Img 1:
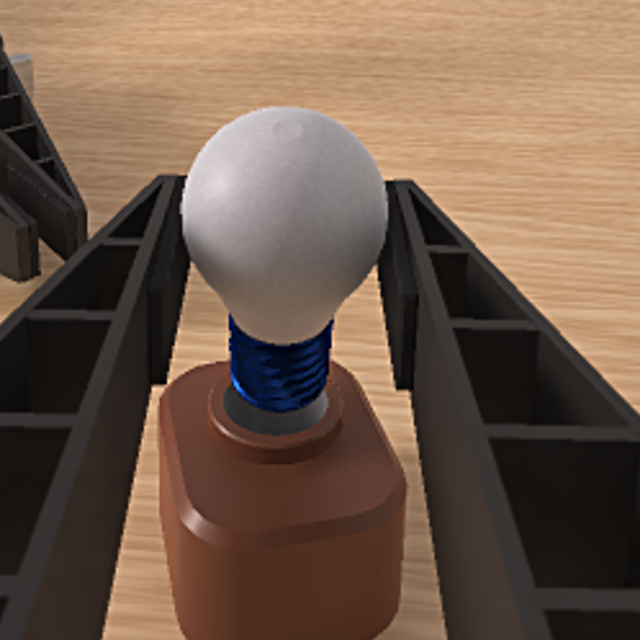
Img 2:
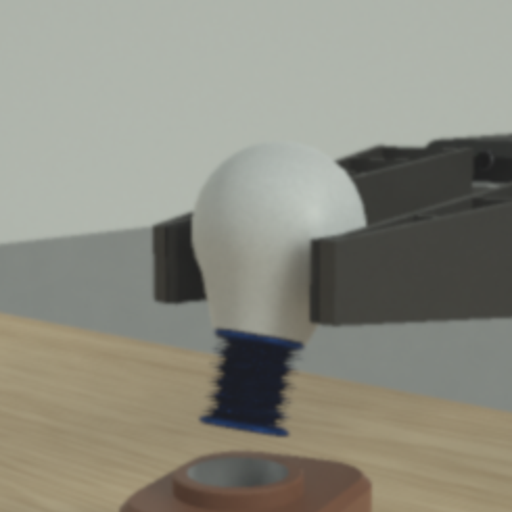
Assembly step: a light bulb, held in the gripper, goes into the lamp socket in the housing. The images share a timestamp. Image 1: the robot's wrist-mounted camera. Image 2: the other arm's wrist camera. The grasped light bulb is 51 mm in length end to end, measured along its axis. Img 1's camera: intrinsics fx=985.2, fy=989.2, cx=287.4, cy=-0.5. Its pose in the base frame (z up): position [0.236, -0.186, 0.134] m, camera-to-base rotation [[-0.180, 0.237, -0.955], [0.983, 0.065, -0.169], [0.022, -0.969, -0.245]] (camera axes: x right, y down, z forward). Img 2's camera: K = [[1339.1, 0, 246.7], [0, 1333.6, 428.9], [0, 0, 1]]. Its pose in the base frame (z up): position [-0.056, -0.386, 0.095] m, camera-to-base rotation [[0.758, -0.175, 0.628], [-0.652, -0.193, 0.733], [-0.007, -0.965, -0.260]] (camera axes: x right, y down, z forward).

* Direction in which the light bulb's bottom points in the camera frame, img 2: [-0.17, 0.98, 0.03]
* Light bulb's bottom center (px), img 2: (243, 430)
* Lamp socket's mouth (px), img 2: (238, 472)
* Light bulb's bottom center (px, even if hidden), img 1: (279, 371)
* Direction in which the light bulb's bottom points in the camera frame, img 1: [-0.03, 0.86, 0.52]
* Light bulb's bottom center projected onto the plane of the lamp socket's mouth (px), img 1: (278, 409)
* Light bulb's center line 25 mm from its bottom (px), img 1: (283, 264)

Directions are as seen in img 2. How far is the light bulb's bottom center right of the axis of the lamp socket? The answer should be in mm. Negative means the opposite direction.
+1
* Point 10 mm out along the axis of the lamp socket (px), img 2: (237, 417)
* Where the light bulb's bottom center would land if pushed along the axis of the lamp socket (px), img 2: (243, 468)
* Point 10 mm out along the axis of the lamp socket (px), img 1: (276, 348)
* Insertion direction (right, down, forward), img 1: [-0.02, 0.97, 0.25]
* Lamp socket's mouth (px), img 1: (275, 400)

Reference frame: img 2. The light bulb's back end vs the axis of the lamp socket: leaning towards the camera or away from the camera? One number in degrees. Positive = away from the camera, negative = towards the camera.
+13
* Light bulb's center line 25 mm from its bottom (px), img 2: (267, 291)

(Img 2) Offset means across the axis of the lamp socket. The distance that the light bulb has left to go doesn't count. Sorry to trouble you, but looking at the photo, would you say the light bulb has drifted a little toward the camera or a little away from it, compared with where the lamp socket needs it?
away

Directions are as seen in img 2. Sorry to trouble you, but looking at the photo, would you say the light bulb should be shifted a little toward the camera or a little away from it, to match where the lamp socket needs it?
toward

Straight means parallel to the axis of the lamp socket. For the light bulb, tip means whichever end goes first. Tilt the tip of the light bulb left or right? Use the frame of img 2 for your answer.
Right

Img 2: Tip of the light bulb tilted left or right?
Left
